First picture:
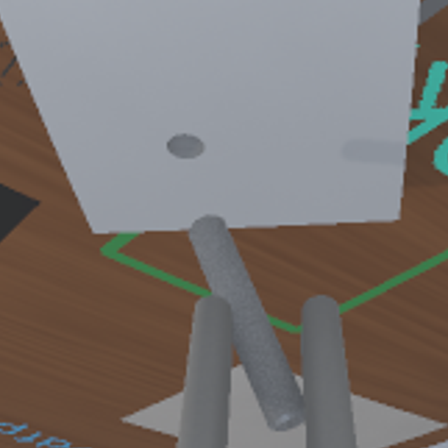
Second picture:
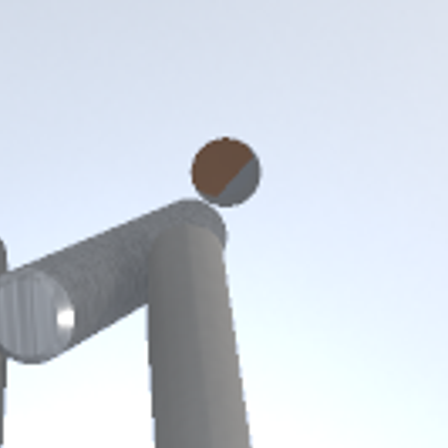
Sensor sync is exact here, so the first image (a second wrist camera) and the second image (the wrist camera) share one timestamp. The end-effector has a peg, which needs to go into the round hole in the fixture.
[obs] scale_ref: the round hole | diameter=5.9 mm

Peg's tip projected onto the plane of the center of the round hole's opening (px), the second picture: [179, 200]
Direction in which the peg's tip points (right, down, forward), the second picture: [0.38, -0.01, 0.93]
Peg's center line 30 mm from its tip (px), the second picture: [30, 315]
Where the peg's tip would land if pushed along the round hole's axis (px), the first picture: [210, 136]
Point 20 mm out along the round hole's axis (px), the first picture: [176, 257]
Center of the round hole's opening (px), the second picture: [225, 172]
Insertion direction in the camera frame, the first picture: [0.00, -0.80, 0.60]
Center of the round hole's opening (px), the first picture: [185, 146]
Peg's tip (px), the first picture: [205, 225]
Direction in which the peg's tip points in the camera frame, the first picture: [-0.37, -0.75, 0.55]
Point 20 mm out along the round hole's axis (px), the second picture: [253, 210]
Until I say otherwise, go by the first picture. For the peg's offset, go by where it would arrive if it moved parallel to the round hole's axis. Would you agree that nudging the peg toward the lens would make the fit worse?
Yes
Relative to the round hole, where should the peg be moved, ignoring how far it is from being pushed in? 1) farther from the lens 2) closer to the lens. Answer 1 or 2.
1
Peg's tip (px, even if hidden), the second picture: [194, 233]
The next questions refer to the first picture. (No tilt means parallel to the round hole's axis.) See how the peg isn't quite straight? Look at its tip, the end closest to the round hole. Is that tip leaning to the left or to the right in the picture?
Left
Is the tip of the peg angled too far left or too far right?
Too far left
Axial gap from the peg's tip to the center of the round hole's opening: 16 mm
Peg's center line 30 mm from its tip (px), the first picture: [288, 417]
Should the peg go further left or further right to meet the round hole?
left
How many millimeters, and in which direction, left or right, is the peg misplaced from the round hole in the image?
4 mm, right
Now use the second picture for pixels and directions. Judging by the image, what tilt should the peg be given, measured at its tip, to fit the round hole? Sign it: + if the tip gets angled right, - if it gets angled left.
-22°
